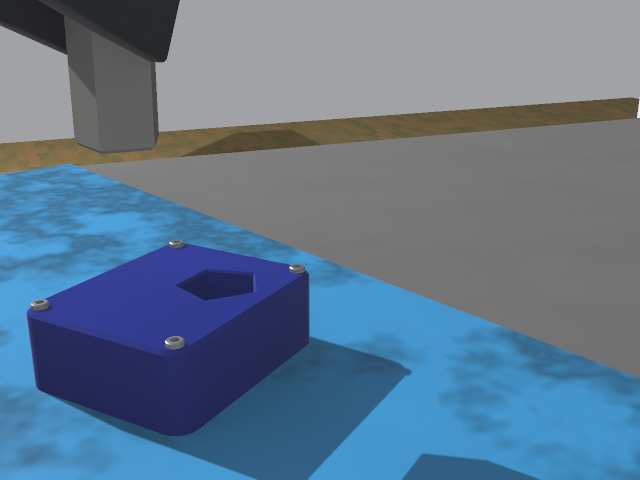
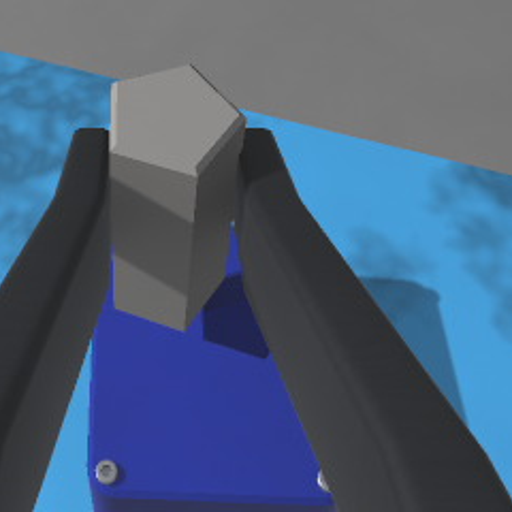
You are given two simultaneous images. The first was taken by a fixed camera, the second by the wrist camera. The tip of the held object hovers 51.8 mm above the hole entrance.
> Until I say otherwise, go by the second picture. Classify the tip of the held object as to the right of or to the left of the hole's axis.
Left
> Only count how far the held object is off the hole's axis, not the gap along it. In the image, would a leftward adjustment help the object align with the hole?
No
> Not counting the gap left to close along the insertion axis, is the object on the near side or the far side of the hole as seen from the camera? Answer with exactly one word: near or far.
near
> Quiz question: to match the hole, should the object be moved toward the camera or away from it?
Away from it
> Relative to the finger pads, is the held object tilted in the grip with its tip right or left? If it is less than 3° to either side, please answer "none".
none
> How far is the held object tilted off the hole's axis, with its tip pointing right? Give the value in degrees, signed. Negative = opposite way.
-1.4
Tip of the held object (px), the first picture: (120, 144)
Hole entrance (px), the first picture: (220, 283)
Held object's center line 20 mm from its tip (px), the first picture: (116, 85)
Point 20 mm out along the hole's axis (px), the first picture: (217, 231)
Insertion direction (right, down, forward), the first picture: [0.00, 0.95, 0.32]
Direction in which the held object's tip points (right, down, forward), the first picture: [-0.02, 0.94, 0.34]
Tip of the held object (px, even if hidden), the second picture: (163, 279)
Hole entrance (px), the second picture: (245, 311)
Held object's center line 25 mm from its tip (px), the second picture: (165, 224)
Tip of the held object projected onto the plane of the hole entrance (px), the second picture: (163, 370)
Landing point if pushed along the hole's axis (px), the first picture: (132, 287)
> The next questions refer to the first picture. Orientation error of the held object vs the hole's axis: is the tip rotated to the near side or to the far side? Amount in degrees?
Far side, 1.1°
